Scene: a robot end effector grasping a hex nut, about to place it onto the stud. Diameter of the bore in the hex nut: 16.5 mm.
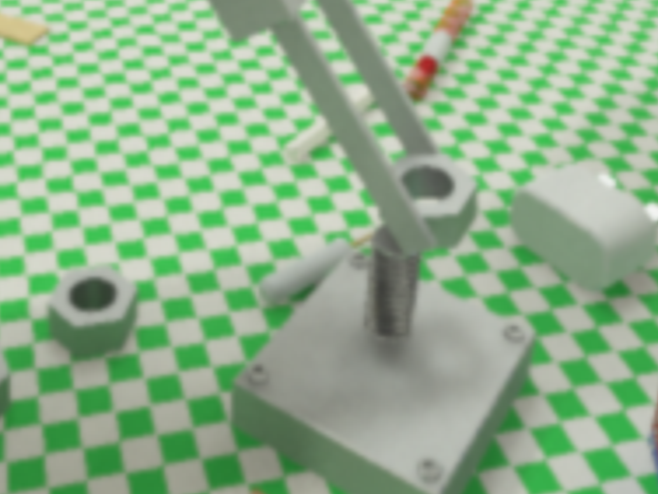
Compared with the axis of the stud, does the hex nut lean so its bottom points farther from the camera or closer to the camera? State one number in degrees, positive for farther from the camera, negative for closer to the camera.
7
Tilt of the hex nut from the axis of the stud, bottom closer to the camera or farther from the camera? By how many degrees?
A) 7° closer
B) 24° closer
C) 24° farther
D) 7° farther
D
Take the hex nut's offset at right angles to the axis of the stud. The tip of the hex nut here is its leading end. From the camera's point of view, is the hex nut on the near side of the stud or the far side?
The far side.
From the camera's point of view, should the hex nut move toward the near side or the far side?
Toward the near side.
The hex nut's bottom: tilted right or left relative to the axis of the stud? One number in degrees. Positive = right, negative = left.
6
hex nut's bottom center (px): [427, 218]
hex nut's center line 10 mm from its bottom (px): [427, 193]
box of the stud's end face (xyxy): [373, 222, 421, 254]
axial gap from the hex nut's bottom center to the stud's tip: 3.9 mm
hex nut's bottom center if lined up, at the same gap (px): [398, 227]
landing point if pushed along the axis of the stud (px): [426, 228]
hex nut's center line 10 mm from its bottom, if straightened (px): [431, 191]
